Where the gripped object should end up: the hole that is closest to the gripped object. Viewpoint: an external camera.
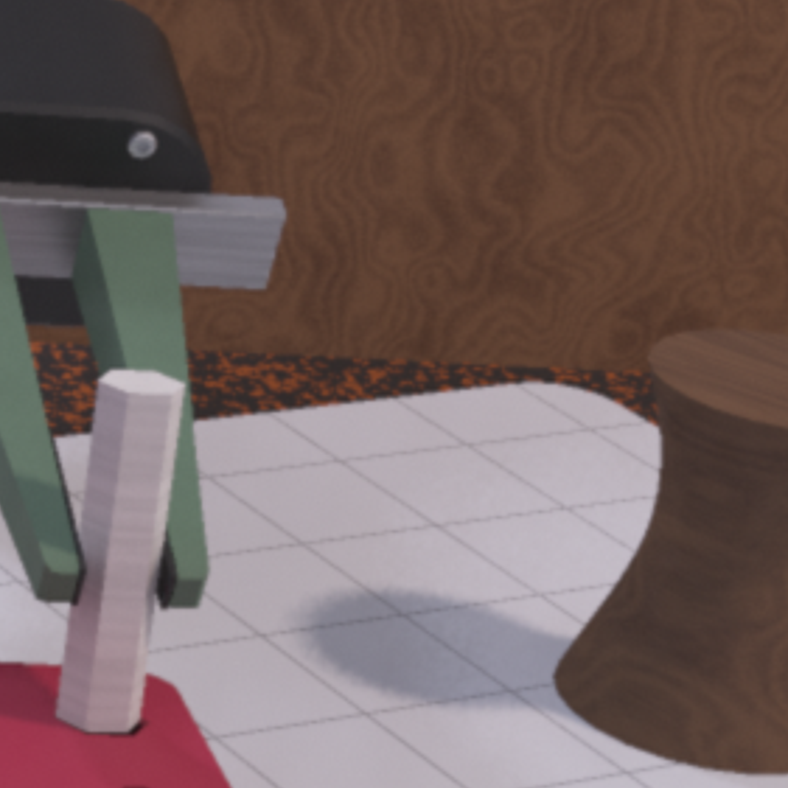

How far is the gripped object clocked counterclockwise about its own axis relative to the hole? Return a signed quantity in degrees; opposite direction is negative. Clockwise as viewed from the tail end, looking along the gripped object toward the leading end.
2.2
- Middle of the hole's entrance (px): (102, 719)
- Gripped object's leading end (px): (97, 717)
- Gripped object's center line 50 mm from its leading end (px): (134, 433)
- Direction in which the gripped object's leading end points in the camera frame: [-0.07, 0.93, 0.36]
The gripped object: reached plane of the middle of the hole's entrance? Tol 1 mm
Yes
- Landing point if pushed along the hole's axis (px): (97, 718)
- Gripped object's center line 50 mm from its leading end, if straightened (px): (138, 433)
